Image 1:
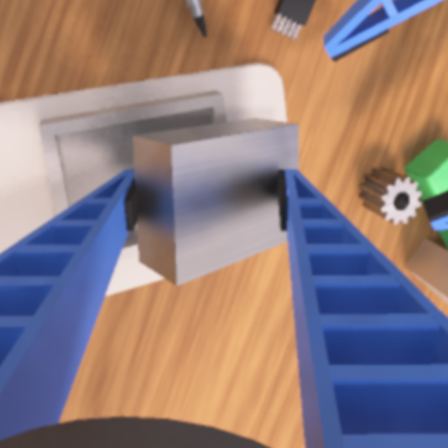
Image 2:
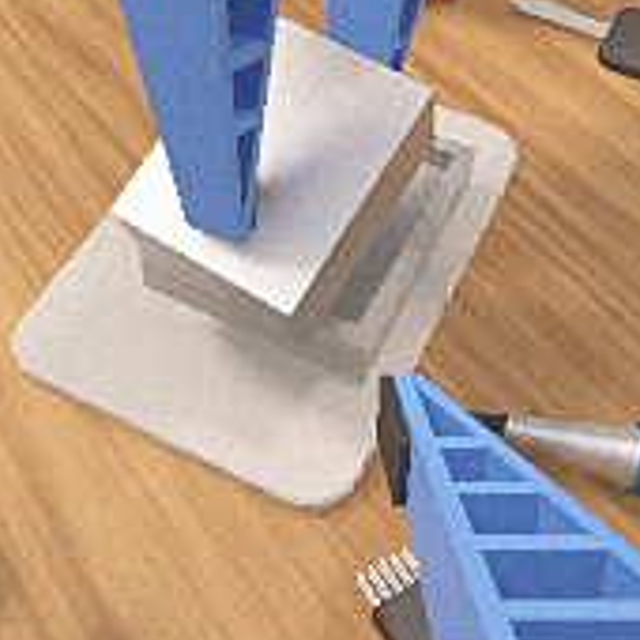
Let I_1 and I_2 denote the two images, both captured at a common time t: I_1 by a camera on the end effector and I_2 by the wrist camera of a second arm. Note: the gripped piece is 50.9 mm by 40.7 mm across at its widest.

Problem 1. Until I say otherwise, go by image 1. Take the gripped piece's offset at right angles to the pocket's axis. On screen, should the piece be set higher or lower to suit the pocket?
lower

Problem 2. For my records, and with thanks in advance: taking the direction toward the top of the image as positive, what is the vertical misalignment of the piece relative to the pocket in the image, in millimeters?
+2.1 mm

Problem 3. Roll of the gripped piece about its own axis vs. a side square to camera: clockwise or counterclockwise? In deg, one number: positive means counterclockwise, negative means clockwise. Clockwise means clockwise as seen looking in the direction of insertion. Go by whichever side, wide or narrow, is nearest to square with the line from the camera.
26

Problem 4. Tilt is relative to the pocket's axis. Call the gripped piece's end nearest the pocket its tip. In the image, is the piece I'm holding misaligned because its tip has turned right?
No

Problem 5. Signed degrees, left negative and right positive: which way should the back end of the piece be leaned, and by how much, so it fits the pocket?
-21°

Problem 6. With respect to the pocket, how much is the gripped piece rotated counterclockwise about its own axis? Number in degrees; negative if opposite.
-7

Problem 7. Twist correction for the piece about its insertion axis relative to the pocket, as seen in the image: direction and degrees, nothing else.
counterclockwise 7°
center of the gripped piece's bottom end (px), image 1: (202, 183)
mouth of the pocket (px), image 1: (148, 181)
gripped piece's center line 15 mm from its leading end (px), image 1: (229, 192)
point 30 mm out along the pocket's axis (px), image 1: (162, 207)
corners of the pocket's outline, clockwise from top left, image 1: (54, 135), (213, 106), (229, 220), (79, 260)
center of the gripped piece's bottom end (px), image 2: (288, 196)
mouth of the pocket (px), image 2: (316, 197)
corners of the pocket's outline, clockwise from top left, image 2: (282, 91), (455, 154), (358, 326), (166, 244)
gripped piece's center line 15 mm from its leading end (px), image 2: (277, 166)
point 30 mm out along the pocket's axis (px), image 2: (325, 101)
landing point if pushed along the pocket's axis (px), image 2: (285, 246)
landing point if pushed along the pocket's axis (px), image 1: (191, 171)

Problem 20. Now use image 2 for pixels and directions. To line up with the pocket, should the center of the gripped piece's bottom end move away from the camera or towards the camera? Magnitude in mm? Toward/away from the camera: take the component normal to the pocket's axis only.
15.1 mm away
